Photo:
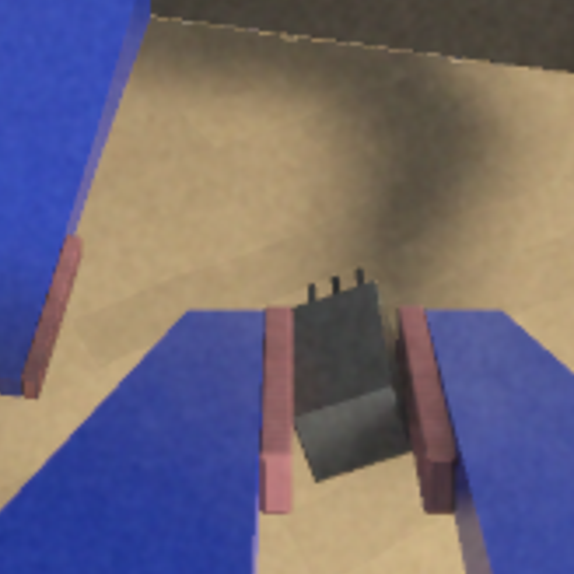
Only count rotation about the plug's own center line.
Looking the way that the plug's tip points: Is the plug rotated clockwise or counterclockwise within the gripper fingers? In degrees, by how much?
counterclockwise, 19.4 degrees
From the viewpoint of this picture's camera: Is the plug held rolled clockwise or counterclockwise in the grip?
counterclockwise
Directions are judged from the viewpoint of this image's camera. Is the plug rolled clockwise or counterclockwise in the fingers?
counterclockwise
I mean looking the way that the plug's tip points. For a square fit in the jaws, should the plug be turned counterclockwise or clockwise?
clockwise
